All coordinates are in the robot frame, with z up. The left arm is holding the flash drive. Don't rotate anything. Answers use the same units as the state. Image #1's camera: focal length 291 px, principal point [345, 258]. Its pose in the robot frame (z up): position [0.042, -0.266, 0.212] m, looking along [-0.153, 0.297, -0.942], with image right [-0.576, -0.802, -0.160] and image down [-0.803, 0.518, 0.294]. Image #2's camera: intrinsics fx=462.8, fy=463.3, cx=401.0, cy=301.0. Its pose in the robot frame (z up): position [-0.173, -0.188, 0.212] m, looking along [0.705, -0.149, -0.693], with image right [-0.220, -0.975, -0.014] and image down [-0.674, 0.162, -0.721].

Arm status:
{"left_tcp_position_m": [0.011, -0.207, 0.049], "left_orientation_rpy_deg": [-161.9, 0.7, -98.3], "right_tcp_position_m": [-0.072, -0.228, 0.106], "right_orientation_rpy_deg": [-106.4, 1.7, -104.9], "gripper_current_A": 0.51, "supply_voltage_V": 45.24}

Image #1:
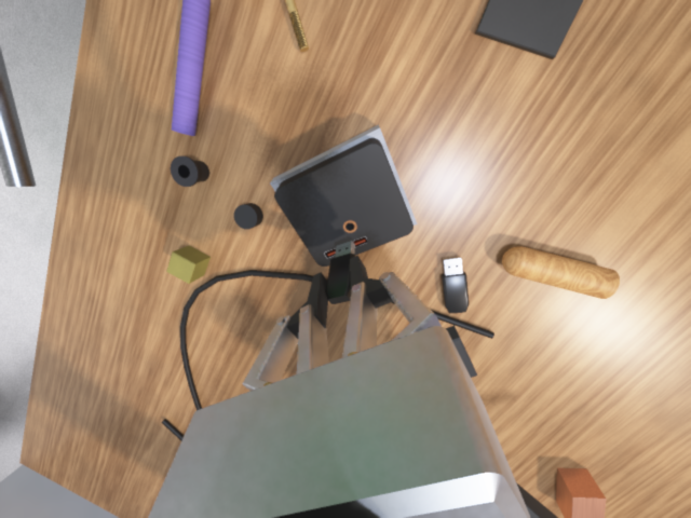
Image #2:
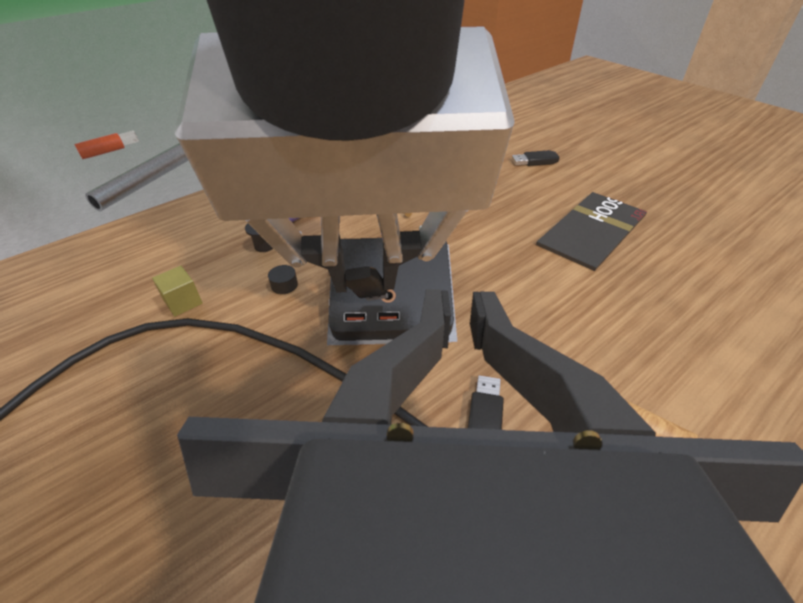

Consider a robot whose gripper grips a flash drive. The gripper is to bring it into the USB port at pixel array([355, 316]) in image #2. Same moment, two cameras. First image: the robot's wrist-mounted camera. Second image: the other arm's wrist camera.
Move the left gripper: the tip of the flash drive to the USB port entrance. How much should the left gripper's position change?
[-0.001, 0.014, -0.013]

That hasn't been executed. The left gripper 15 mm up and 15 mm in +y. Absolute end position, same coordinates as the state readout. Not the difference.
[0.011, -0.192, 0.064]

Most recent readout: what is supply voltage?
45.24 V
